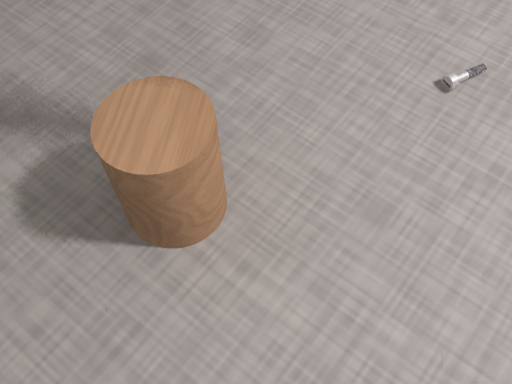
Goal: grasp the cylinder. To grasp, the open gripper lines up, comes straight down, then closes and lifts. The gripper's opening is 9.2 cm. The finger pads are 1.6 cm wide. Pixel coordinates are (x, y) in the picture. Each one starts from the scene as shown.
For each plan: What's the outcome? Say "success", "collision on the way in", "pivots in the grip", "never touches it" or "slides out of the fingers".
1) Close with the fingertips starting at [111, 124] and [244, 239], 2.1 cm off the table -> success
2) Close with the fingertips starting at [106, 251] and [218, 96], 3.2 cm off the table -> success
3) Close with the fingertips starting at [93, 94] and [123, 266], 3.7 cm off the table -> slides out of the fingers
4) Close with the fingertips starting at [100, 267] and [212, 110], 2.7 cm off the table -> success
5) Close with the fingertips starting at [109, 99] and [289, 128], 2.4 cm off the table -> never touches it
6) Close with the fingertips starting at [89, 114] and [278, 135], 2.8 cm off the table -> slides out of the fingers
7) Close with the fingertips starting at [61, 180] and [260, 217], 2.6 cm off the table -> success
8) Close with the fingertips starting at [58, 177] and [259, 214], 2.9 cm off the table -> success
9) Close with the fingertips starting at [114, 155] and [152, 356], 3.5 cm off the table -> collision on the way in
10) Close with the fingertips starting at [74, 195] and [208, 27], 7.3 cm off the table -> never touches it
